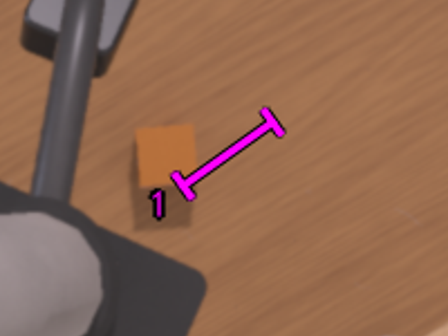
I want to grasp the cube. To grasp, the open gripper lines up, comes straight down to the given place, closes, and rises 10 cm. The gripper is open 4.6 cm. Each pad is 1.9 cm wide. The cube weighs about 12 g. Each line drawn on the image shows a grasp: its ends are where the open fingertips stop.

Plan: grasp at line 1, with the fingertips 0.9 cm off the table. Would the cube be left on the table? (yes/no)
yes
